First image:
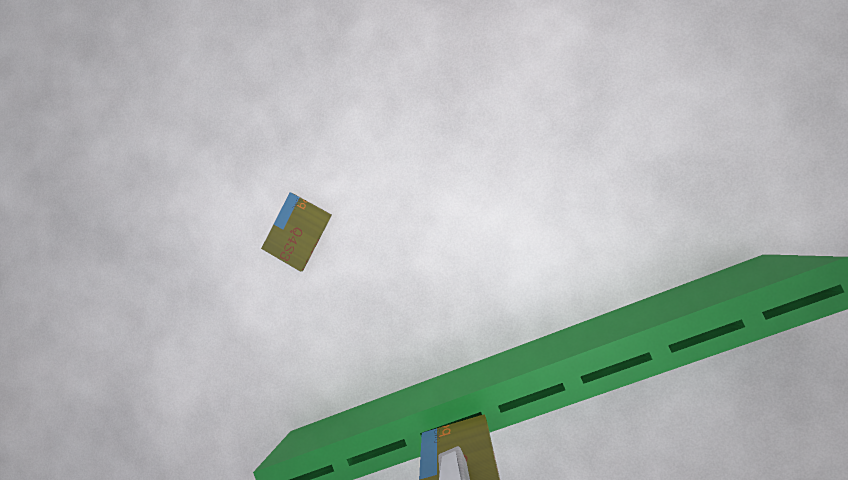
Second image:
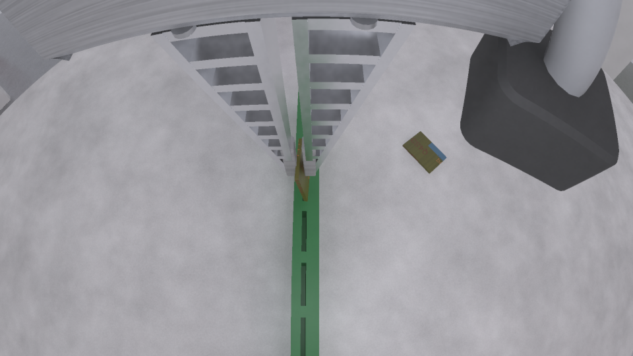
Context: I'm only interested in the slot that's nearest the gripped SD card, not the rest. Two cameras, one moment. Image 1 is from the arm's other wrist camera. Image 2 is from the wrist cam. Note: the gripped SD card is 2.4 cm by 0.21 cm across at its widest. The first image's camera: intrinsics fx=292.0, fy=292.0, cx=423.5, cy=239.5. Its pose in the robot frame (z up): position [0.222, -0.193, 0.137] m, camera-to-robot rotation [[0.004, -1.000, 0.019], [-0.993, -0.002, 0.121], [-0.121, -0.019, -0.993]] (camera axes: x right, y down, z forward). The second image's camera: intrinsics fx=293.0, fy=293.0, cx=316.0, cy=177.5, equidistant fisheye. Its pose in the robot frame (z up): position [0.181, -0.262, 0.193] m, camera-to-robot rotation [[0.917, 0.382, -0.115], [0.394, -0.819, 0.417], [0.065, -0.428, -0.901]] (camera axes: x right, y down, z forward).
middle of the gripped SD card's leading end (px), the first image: x=453, y=425
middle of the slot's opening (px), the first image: x=451, y=426
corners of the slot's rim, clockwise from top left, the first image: x=419, y=433, x=481, y=411, x=484, y=418, x=422, y=440
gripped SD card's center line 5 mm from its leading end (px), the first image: x=454, y=436
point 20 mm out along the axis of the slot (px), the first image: x=449, y=466
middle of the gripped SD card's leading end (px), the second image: x=307, y=182
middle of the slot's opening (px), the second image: x=304, y=182
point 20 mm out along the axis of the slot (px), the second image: x=306, y=167
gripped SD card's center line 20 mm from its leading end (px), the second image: x=302, y=168
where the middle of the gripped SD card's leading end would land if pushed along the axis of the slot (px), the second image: x=307, y=184
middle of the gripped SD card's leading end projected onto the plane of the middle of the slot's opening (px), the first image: x=454, y=420

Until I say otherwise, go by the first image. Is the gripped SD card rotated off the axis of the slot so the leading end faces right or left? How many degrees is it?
5 degrees left

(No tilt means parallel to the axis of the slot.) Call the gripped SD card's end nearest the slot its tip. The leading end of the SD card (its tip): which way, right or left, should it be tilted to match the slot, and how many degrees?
Right, 5°

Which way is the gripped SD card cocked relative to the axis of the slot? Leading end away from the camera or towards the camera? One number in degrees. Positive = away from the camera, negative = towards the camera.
-9

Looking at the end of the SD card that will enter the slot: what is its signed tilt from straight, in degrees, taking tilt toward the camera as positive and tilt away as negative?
9°

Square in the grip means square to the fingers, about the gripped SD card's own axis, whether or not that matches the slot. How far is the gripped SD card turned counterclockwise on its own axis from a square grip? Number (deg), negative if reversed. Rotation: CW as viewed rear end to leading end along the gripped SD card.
-4

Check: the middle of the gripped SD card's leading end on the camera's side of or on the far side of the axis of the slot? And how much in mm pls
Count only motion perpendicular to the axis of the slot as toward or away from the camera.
2 mm to the camera's side

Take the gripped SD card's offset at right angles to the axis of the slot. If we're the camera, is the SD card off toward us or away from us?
toward us

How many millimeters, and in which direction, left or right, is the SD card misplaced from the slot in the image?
1 mm, right

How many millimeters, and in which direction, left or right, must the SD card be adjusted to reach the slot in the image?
1 mm, left

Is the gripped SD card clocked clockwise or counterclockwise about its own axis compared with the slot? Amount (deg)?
3 degrees clockwise

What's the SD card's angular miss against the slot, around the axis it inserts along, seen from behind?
3 degrees clockwise
